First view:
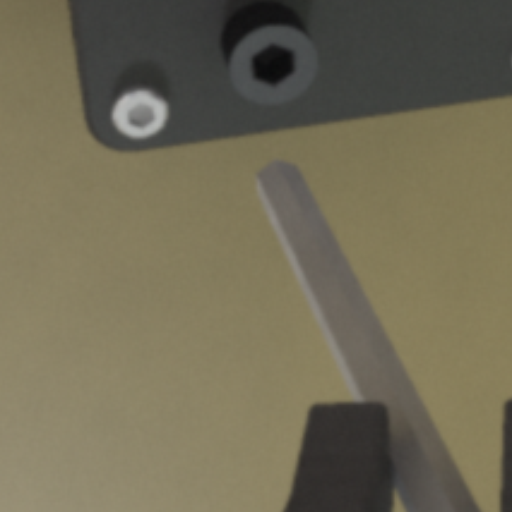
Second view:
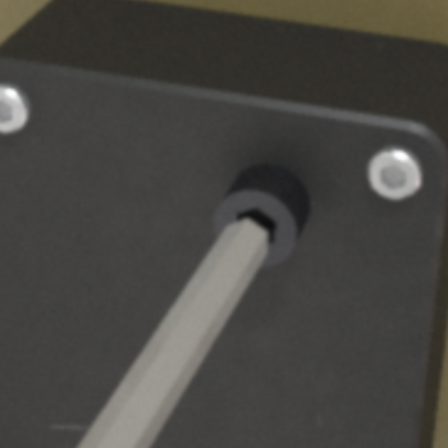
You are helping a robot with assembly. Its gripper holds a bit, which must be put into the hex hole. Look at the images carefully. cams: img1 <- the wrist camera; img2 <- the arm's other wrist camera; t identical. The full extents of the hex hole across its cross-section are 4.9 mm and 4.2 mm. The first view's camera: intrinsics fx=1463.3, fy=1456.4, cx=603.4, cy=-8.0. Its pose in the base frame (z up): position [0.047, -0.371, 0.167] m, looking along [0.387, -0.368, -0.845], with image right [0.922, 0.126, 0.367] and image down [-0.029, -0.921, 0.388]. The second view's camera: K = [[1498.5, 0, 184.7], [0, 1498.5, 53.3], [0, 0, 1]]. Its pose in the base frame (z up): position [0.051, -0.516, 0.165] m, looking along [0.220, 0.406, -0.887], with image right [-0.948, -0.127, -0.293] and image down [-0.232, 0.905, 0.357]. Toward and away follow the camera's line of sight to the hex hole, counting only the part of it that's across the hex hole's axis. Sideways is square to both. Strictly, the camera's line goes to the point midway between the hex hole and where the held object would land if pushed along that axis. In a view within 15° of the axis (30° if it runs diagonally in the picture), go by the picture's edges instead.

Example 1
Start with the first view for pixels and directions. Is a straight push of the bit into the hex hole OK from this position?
Not yet. Swing the bit's rear end 3° left, pivoting on its leading end. Turn it 2° clockwise, as seen from its rear end. Shift the bit 3.7 mm right and 5.2 mm closer to the camera. Then guide it straight in.
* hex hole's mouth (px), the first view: [274, 65]
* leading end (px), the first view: [276, 178]
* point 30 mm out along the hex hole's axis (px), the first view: [336, 216]
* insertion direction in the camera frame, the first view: [-0.37, -0.39, 0.85]
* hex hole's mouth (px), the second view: [254, 229]
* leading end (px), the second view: [248, 238]
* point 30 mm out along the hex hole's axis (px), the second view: [167, 389]
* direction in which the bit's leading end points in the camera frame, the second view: [0.34, -0.37, 0.86]
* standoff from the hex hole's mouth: 12.3 mm
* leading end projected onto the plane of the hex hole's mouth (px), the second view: [278, 182]
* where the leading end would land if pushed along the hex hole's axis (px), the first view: [255, 119]

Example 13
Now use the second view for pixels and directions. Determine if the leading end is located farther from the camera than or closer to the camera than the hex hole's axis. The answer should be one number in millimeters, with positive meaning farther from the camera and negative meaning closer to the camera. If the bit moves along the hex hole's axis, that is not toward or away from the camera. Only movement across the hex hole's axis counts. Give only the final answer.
-6.4

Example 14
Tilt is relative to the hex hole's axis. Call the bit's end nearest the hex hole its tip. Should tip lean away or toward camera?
away
